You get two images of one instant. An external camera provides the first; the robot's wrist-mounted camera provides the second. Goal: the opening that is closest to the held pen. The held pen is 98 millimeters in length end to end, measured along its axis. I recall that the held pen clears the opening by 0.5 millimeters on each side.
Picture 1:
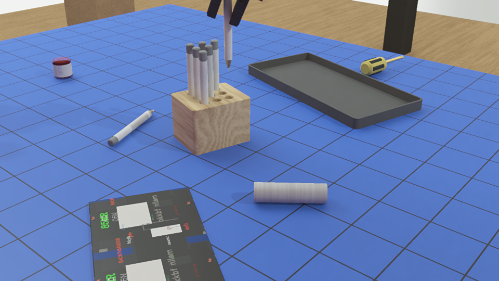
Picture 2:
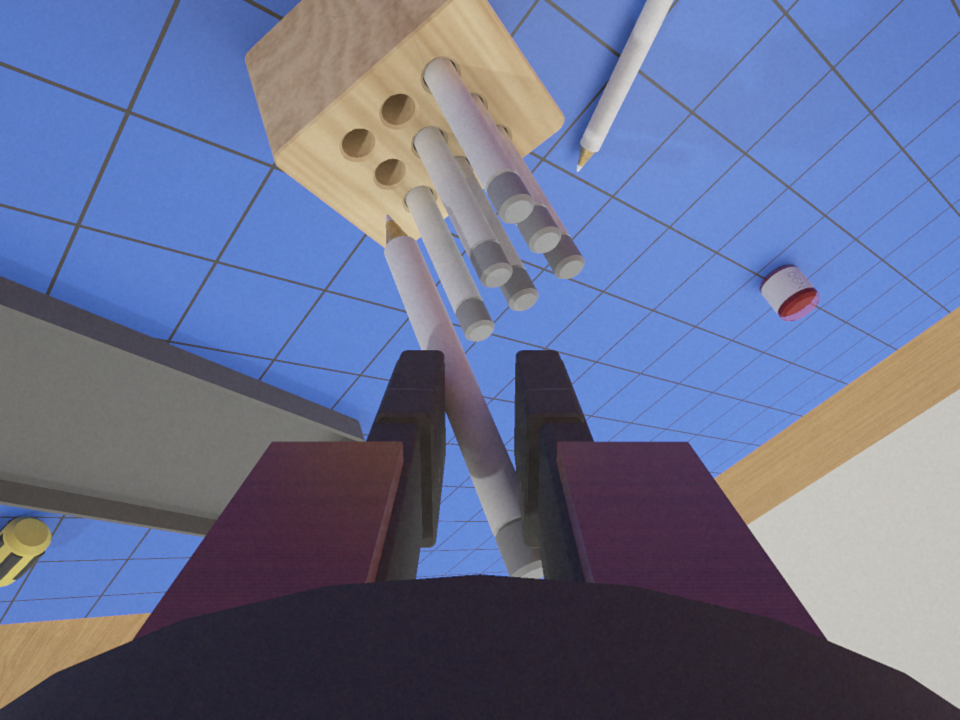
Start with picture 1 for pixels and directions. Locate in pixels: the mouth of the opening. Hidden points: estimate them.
[228, 97]
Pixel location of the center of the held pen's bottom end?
[228, 70]
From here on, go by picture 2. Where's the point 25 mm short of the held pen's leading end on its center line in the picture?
[415, 285]
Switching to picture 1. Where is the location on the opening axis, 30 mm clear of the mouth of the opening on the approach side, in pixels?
[228, 70]
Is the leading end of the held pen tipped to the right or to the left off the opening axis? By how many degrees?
0.0 deg
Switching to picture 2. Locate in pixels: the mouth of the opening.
[359, 145]
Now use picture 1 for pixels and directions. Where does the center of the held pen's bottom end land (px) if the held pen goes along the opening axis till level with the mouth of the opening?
[228, 97]
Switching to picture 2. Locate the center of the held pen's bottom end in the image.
[387, 215]
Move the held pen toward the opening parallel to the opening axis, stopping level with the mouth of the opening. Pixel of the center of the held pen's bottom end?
[358, 144]
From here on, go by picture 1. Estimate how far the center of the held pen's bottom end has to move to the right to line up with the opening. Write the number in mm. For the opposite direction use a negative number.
-0.4
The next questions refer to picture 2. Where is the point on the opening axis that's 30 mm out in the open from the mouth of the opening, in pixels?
[388, 215]
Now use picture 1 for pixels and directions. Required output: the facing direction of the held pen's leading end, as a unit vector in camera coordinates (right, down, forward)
[-0.01, 0.89, 0.45]
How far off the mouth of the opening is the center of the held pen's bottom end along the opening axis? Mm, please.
30.3 mm
